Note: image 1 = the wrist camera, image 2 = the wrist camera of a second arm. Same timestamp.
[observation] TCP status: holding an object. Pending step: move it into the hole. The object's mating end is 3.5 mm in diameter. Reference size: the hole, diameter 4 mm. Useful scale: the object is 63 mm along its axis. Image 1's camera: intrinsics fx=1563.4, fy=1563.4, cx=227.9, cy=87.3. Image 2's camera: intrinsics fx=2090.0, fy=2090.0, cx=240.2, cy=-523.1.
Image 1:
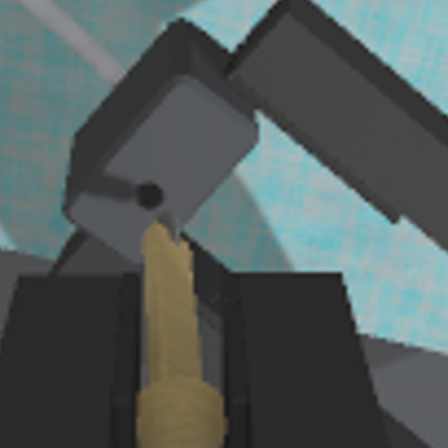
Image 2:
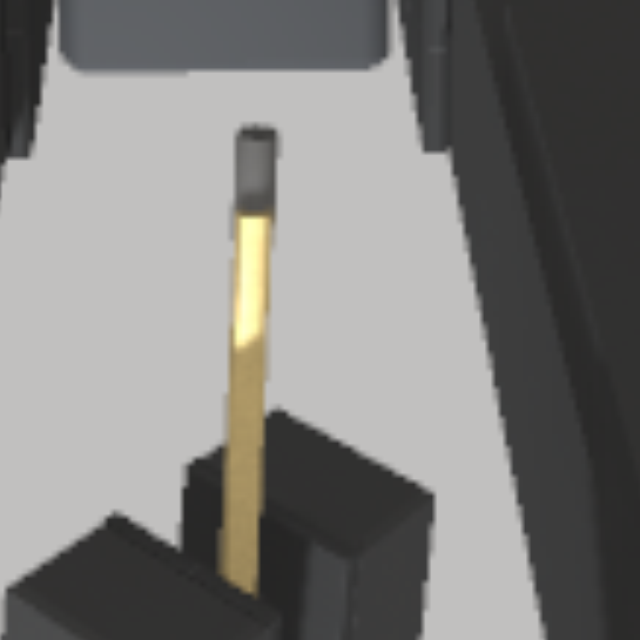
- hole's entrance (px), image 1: (148, 196)
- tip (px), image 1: (165, 223)
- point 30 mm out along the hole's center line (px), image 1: (144, 304)
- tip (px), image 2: (257, 132)
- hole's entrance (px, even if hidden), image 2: (265, 46)
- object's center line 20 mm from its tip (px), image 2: (247, 363)
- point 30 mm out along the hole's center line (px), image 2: (268, 389)
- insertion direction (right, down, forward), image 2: [-0.01, -1.00, -0.07]
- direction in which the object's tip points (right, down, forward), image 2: [0.04, -1.00, -0.07]
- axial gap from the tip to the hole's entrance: 7 mm
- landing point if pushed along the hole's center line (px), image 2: (256, 55)
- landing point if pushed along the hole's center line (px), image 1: (165, 201)
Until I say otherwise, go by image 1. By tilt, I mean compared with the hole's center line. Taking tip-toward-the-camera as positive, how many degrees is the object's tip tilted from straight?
-2 degrees
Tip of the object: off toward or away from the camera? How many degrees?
Away, 2°
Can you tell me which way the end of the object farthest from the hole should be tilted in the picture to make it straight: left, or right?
Left
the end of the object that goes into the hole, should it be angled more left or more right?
right
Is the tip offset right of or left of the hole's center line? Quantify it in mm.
2 mm right
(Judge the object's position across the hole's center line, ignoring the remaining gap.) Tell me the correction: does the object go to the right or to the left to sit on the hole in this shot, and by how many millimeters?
To the left, 2 millimeters
